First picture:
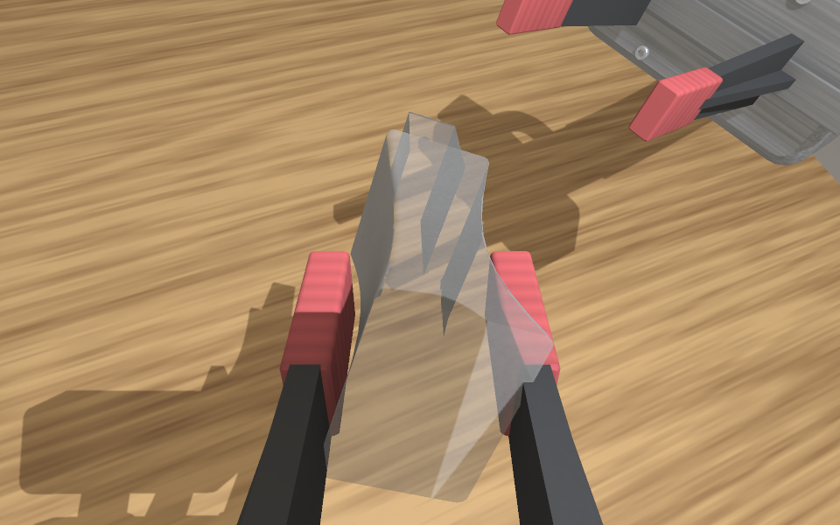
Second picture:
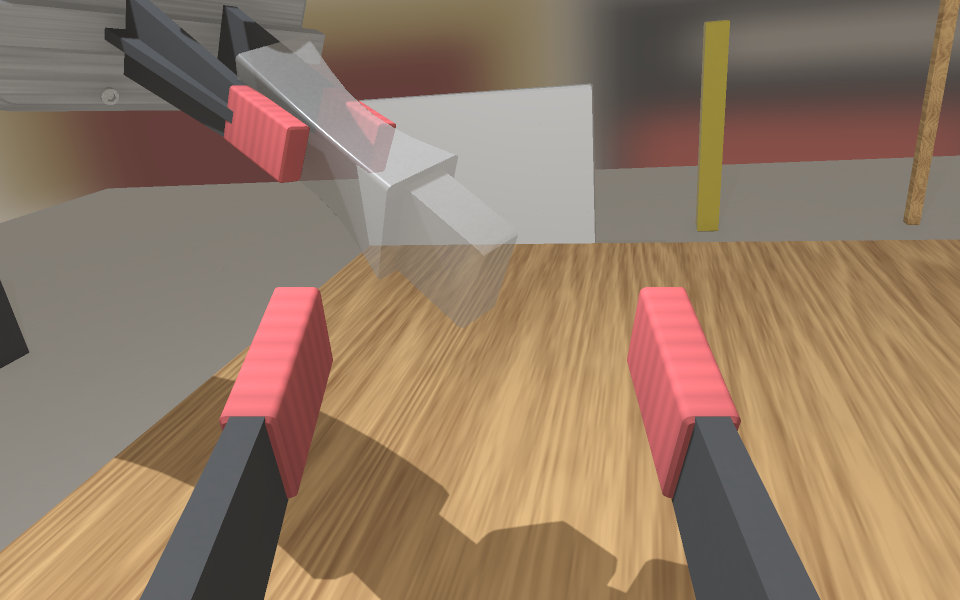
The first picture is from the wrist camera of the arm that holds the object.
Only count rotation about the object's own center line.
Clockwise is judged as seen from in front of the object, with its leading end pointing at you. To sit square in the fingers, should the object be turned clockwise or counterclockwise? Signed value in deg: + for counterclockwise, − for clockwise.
-18
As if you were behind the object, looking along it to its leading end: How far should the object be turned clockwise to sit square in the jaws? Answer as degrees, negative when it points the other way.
-18
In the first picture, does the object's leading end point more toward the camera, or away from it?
Away
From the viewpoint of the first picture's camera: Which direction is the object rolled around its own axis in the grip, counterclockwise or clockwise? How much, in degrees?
Clockwise, 18°
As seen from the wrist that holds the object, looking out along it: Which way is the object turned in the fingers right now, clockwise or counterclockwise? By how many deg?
Clockwise, 18°
